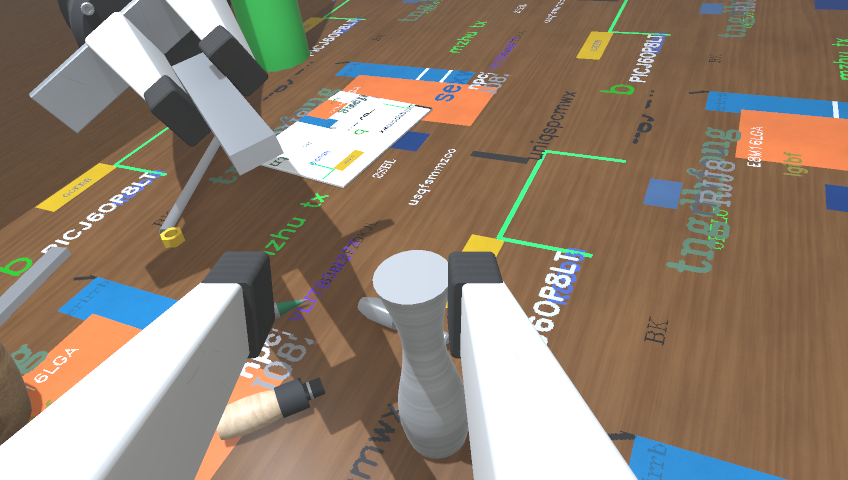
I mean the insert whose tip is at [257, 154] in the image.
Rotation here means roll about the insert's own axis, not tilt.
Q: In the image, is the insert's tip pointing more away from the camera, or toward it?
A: Toward
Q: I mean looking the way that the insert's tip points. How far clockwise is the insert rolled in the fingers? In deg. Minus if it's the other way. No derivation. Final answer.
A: -18
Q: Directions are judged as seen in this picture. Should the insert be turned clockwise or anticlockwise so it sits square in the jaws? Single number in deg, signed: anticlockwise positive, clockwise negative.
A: 18
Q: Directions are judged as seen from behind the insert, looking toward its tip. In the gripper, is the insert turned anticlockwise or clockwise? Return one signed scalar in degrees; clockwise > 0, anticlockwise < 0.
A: -18
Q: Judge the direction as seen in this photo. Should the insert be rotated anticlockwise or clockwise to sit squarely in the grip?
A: Anticlockwise
